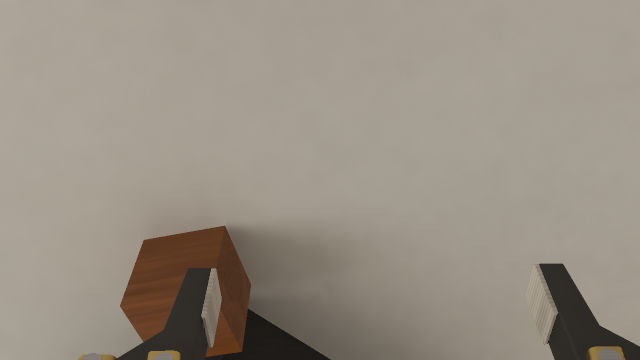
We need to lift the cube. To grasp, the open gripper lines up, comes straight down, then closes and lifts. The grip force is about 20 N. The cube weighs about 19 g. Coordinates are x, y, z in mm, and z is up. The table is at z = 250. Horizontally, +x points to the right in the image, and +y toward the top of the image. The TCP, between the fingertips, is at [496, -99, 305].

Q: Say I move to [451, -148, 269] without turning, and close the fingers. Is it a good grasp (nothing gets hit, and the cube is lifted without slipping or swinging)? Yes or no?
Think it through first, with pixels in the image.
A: Open fingertips: [122, 301] and [344, 299]
Their height above the table: 19 mm
Way in: clear.
The fingers overlap it by 13 mm from their tips.
Width at the pads: 31 mm
Once gripped, the pads press on it head-on.
Weight: about 19 g
Center of mass: [191, 294], 0 mm horizontally from the middle of where it's gripped
The pads can hold that.
Answer: Yes
